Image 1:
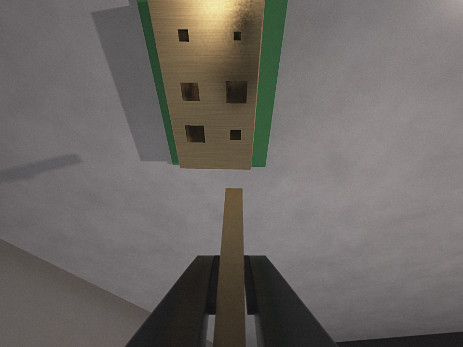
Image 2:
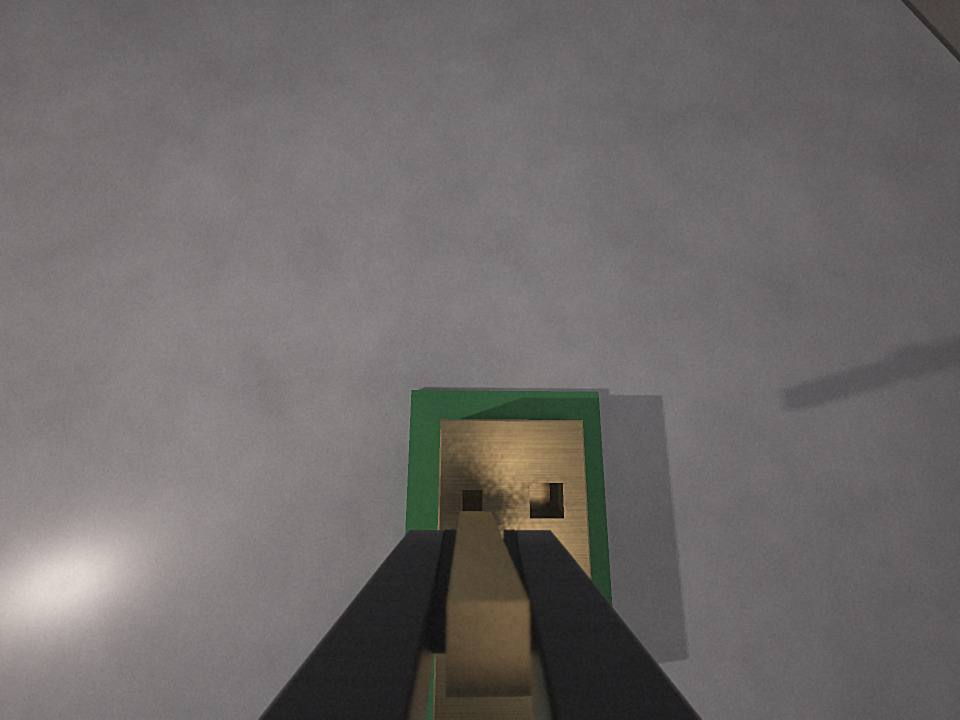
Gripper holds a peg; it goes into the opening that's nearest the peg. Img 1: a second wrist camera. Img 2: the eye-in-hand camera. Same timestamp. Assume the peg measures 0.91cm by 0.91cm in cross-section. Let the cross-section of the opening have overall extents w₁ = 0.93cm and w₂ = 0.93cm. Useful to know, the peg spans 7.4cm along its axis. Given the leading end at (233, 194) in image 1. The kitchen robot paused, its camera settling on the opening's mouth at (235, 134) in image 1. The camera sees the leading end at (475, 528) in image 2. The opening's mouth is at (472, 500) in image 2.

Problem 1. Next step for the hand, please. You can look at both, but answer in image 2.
It's lined up and straight, so slide it straight in.
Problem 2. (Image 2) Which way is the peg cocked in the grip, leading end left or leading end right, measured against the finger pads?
left
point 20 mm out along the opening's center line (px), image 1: (235, 146)
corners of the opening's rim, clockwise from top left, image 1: (230, 129), (241, 129), (240, 139), (230, 139)
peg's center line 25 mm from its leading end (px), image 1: (232, 232)
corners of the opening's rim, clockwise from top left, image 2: (462, 490), (482, 490), (482, 511), (462, 511)
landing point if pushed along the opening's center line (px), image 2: (472, 500)
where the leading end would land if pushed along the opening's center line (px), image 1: (235, 134)
